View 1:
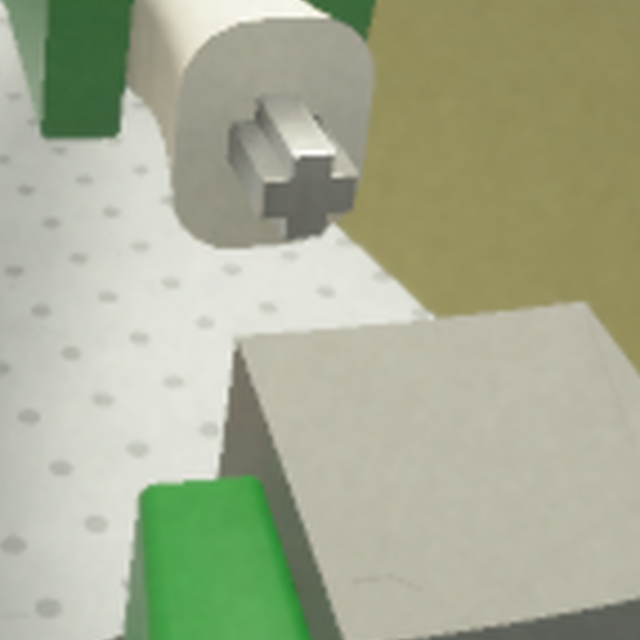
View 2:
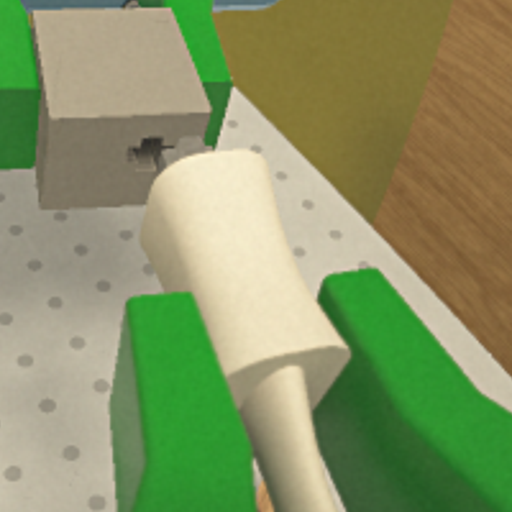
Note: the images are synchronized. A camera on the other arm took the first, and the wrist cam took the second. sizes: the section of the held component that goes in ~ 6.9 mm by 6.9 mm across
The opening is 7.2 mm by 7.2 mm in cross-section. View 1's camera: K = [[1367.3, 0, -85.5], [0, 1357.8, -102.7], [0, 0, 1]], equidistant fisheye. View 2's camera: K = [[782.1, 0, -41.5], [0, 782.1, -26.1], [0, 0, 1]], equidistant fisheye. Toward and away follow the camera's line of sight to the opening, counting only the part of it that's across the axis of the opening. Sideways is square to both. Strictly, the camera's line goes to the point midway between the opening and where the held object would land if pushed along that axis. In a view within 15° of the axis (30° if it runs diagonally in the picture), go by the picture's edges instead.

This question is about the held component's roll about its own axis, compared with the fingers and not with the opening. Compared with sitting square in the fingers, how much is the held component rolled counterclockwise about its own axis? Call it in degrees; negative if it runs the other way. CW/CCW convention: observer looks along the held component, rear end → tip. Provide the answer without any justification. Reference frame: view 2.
0
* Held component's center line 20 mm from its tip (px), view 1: (235, 76)
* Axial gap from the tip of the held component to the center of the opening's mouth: 11.3 mm
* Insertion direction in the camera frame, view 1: [0.01, 0.29, -0.96]

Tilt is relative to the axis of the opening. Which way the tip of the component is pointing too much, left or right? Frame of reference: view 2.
It points too much to the left.

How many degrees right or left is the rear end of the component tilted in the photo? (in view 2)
2° right.
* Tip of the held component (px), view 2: (184, 155)

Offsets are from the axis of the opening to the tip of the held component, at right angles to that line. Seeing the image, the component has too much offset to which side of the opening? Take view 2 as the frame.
The right

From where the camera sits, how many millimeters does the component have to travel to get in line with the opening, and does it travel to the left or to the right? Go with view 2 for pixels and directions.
4.6 mm, to the left
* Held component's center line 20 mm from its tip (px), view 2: (228, 278)
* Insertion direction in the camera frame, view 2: [-0.02, -0.53, 0.85]
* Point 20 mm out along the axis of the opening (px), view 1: (272, 266)
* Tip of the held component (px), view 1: (309, 197)
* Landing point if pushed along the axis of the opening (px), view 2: (165, 98)

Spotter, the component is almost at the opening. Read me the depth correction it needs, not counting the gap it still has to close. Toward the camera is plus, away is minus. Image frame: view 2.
-10.2 mm

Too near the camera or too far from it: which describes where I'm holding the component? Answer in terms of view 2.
Too near the camera.
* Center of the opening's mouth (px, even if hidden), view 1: (342, 426)
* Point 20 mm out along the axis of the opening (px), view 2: (178, 261)
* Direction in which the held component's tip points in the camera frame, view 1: [0.04, 0.30, -0.95]
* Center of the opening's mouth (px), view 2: (149, 154)
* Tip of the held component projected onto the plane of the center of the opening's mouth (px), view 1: (357, 287)
